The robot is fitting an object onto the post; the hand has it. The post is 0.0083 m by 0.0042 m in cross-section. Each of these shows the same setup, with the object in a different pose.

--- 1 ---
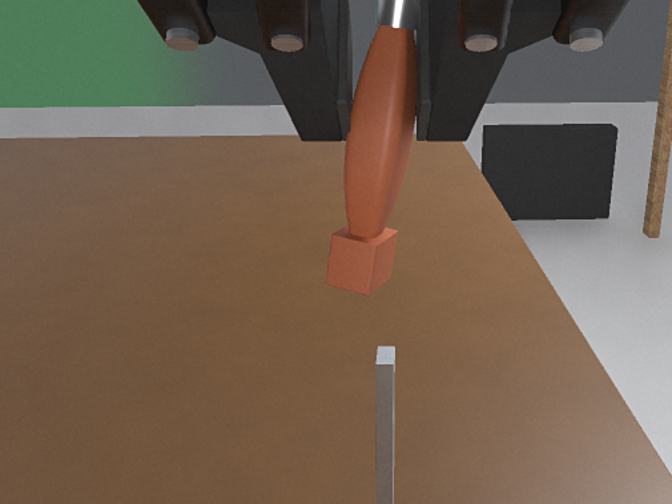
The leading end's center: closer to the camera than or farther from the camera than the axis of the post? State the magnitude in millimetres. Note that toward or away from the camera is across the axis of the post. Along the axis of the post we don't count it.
Closer, 3.3 mm
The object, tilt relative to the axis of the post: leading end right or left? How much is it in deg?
Left, 8°
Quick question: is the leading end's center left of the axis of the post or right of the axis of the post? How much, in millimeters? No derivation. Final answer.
Left, 6.1 mm
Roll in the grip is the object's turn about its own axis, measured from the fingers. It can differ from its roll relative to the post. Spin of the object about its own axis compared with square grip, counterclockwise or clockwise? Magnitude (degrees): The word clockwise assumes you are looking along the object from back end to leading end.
Clockwise, 19°
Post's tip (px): (385, 355)
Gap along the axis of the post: 20.8 mm

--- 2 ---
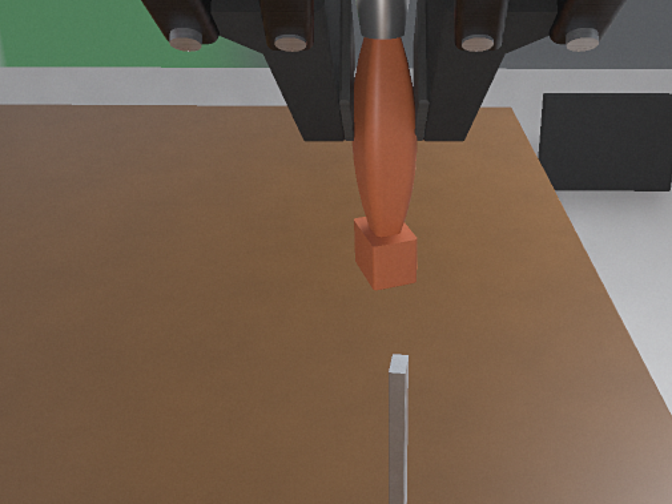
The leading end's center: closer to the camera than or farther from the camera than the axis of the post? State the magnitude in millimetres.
Closer, 3.9 mm
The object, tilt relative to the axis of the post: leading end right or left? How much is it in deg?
0°
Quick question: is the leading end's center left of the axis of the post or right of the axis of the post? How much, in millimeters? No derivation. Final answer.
Left, 3.4 mm
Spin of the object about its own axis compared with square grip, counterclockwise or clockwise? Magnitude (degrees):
Counterclockwise, 19°
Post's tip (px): (398, 363)
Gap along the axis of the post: 28.0 mm

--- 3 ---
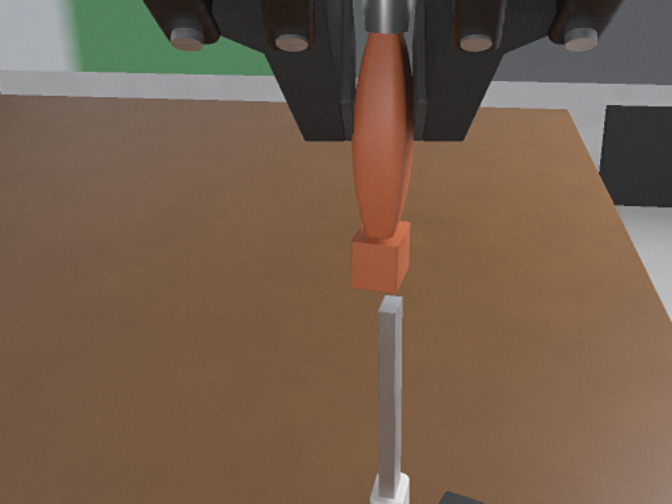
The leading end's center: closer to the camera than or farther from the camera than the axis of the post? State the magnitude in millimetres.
Farther, 0.5 mm
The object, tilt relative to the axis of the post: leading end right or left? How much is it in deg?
Left, 1°
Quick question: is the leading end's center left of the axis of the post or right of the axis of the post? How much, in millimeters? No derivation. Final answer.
Left, 2.3 mm
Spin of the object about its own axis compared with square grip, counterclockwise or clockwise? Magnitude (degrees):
Clockwise, 13°
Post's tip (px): (390, 304)
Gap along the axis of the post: 6.7 mm

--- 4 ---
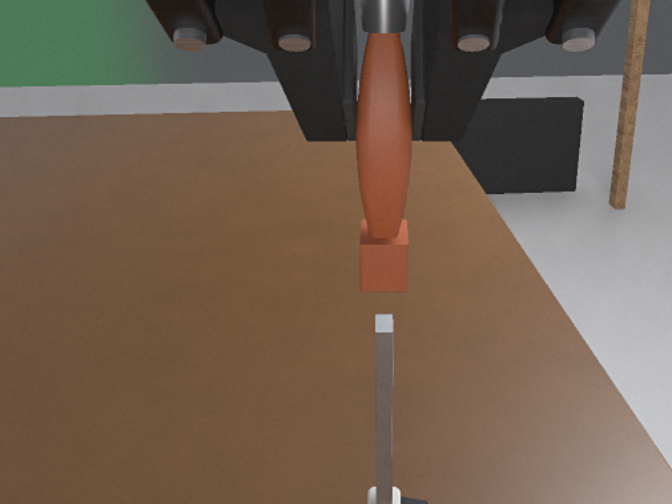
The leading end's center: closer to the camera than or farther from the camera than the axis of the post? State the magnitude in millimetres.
0.0 mm
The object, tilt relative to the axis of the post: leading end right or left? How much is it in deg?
0°
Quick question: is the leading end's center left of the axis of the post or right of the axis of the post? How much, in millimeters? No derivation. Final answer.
0.0 mm
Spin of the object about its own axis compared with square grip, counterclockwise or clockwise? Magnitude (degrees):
0°
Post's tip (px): (384, 323)
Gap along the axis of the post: 12.0 mm

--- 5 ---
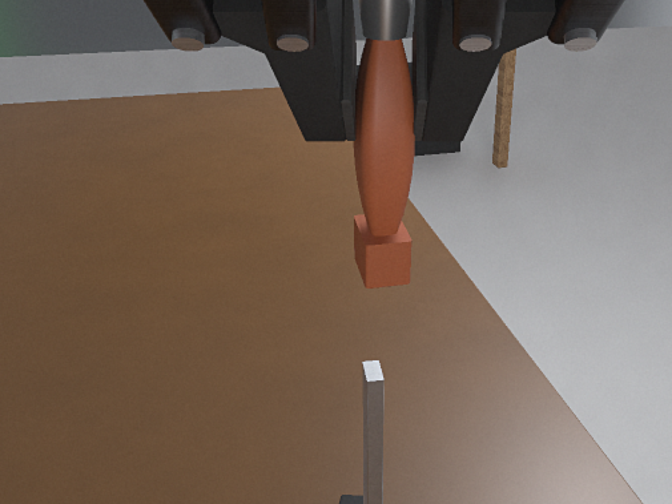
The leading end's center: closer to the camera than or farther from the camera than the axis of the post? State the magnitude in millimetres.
Farther, 1.2 mm
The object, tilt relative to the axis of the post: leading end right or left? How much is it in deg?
0°
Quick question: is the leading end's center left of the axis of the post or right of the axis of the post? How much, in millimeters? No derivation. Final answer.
Right, 2.0 mm
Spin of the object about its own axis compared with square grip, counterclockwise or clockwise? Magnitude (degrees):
Counterclockwise, 13°
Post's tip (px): (373, 370)
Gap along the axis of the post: 27.7 mm

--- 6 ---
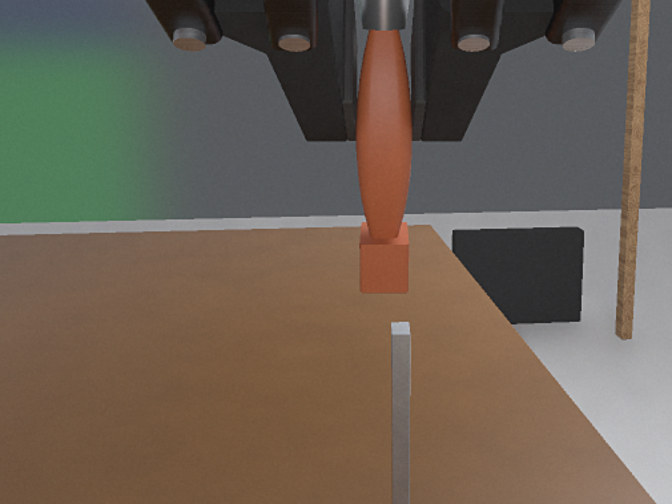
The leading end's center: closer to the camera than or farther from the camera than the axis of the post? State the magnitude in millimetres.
0.0 mm
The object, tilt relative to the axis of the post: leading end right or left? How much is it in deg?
0°
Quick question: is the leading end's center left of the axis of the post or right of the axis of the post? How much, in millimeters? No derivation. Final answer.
Left, 3.7 mm
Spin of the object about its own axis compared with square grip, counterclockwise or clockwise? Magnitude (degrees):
0°
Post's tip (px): (400, 328)
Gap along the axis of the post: 11.4 mm

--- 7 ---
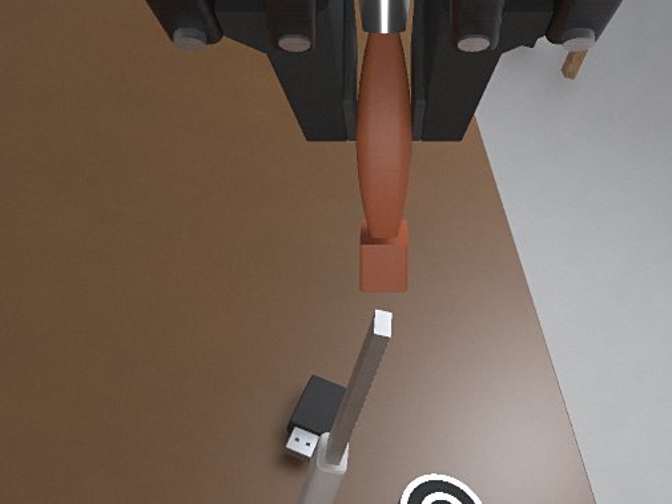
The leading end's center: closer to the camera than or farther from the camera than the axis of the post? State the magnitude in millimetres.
Closer, 1.1 mm
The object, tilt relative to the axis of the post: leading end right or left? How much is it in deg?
Right, 18°
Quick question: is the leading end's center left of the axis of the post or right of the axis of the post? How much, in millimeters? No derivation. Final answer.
Left, 3.5 mm
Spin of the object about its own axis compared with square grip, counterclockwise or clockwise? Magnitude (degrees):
0°
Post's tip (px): (383, 322)
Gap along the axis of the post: 14.5 mm

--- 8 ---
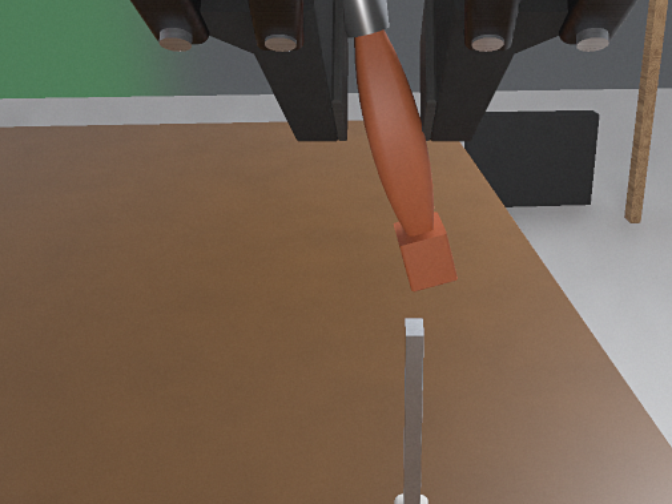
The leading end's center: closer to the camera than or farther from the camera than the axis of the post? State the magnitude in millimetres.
Farther, 1.2 mm
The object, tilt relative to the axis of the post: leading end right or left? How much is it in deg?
Right, 14°
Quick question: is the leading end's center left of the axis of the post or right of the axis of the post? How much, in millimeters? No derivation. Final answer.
Right, 3.5 mm
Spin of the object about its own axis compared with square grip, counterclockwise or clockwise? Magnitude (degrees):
Counterclockwise, 5°
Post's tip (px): (414, 326)
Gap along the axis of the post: 13.2 mm
